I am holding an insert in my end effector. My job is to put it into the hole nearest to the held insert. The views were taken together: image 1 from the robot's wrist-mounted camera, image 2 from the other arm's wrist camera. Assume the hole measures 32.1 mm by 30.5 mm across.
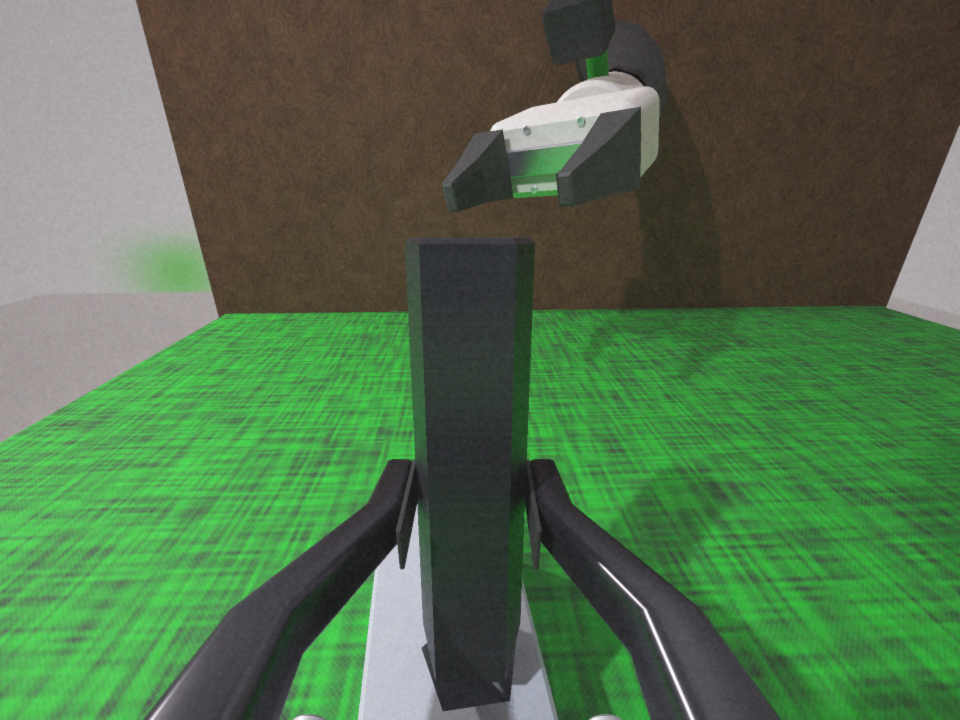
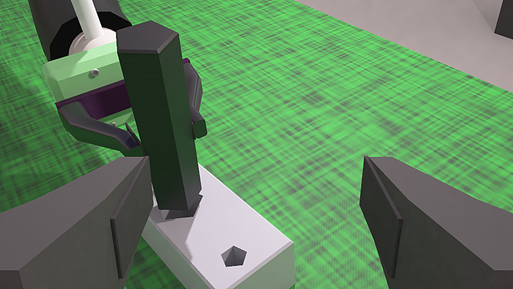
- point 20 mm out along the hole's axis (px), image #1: [470, 615]
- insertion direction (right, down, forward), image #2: [0.07, 0.78, 0.62]
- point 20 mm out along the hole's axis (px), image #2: [174, 182]
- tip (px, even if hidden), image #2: [177, 195]
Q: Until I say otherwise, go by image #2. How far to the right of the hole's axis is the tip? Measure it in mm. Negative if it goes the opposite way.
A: 0.0
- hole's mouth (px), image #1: [471, 657]
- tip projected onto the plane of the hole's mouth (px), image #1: [471, 657]
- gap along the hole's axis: 8.1 mm
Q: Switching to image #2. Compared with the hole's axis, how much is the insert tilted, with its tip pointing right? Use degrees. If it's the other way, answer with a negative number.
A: -2
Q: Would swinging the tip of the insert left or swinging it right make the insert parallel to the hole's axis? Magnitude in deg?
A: 2° right
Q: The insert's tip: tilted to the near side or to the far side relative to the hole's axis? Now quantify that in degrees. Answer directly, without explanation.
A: 7° to the far side
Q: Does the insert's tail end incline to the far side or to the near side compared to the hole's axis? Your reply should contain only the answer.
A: near side
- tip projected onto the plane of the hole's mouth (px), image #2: [179, 203]
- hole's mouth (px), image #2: [179, 203]
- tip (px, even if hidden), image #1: [471, 641]
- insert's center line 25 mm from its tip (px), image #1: [471, 576]
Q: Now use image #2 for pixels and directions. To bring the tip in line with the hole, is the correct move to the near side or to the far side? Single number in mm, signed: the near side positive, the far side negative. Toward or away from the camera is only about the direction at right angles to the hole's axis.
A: -0.1
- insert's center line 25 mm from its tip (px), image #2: [172, 170]
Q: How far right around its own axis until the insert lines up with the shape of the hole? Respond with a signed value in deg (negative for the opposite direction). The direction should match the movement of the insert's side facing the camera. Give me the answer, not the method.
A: +8
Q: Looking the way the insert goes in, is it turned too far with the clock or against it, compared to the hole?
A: With it
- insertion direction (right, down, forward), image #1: [0.00, 0.92, 0.40]
